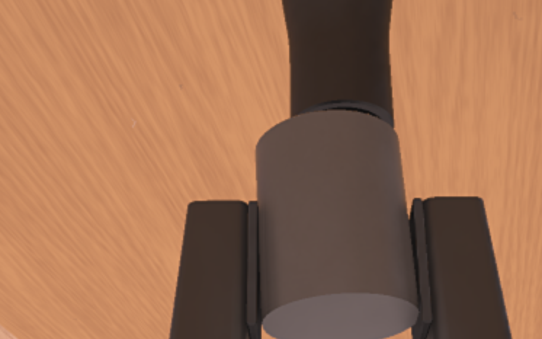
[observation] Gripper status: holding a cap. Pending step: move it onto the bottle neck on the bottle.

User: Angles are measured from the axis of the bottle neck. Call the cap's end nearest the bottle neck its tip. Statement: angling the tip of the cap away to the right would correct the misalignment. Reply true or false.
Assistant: true
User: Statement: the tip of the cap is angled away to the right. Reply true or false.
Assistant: false
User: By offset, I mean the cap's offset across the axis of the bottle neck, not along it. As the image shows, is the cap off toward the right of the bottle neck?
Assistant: No
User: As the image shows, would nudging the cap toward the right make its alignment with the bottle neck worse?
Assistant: No
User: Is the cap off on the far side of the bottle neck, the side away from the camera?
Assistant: No
